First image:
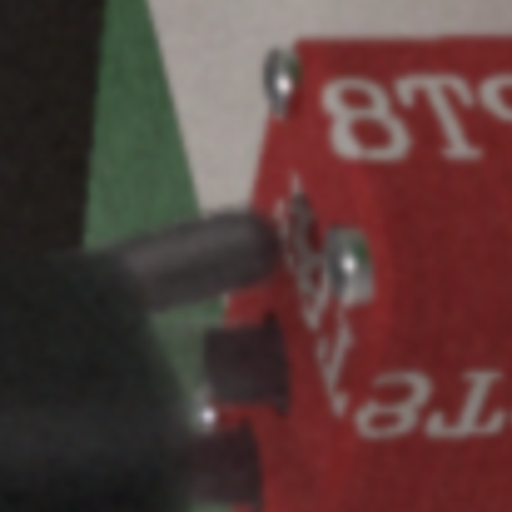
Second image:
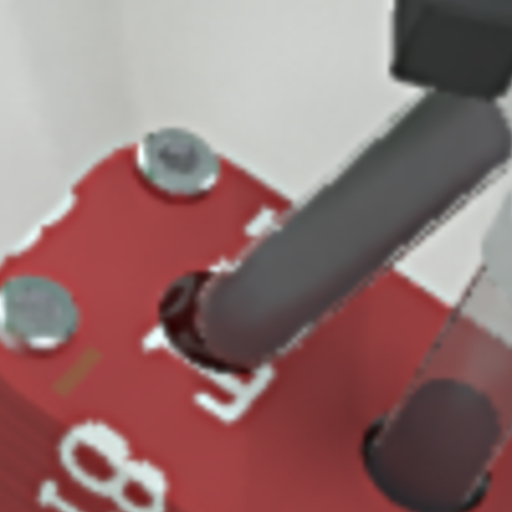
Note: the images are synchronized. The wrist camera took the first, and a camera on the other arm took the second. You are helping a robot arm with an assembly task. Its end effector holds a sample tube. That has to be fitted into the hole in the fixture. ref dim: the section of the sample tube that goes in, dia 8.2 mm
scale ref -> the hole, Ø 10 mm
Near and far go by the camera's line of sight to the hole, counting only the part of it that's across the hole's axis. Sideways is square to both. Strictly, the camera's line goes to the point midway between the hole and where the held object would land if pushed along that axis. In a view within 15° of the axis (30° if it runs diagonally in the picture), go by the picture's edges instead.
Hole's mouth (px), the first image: [305, 245]
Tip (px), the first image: [285, 234]
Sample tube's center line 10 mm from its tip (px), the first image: [188, 262]
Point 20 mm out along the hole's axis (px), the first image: [102, 250]
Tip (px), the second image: [222, 339]
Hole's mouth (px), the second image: [220, 322]
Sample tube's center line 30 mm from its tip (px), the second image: [444, 146]
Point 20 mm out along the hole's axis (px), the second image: [292, 175]
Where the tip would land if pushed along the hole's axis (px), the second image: [218, 347]
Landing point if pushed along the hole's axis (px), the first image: [297, 234]
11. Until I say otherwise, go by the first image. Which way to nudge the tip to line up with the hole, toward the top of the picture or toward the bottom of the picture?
Down
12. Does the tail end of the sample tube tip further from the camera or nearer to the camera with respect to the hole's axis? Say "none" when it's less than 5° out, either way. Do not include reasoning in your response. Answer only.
Further
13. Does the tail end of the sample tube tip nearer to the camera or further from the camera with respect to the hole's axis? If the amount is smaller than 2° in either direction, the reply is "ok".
Further
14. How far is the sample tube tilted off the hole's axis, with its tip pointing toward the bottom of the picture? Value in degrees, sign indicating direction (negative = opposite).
-14
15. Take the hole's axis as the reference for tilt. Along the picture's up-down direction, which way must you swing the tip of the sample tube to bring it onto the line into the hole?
Downward
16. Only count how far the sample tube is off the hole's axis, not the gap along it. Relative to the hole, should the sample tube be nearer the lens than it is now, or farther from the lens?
Nearer
